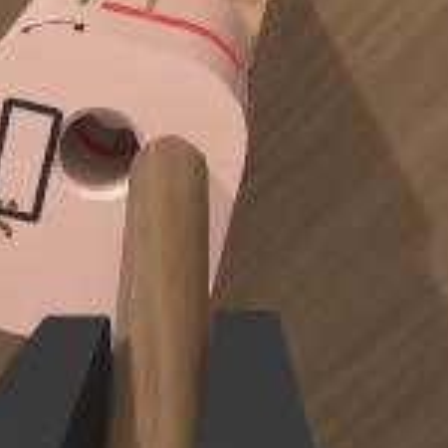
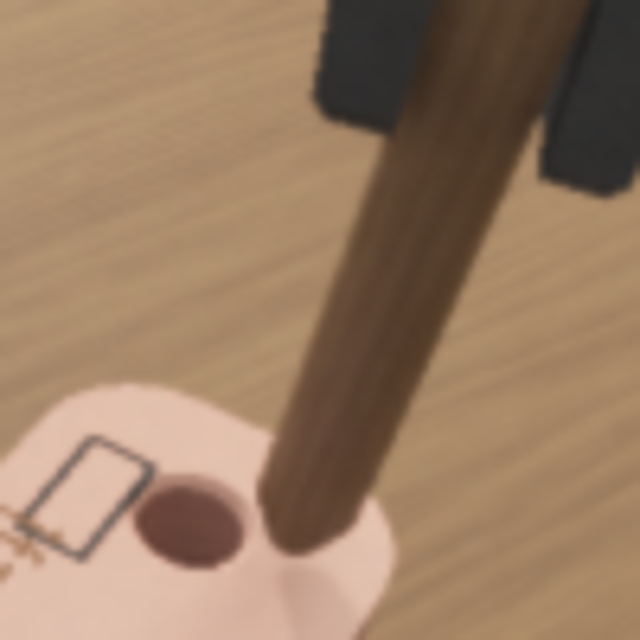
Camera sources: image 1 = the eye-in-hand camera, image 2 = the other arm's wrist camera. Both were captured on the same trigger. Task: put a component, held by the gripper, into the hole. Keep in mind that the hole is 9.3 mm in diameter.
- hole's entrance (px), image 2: (192, 520)
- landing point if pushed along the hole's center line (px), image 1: (171, 150)
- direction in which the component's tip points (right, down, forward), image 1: [-0.04, -0.38, 0.92]
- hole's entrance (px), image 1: (98, 154)
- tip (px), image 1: (170, 153)
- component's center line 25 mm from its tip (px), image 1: (165, 257)
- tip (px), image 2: (293, 533)
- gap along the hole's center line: 1.5 mm
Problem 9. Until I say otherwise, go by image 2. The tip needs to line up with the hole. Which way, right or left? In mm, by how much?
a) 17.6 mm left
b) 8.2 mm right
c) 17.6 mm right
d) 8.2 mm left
d
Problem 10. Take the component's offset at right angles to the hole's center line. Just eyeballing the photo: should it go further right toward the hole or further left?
It should go further left.
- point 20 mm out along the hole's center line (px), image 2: (243, 338)
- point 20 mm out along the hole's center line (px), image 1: (80, 204)
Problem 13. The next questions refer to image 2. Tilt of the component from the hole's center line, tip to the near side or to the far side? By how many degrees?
far side, 10°
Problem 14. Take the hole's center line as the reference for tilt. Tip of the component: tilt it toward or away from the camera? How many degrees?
Toward, 10°
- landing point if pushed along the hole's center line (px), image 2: (289, 545)
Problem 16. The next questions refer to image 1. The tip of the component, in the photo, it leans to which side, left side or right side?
left
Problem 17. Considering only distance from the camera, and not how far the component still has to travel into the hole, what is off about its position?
It is too close to the camera
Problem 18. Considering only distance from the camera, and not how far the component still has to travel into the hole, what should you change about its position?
Move it farther from the camera
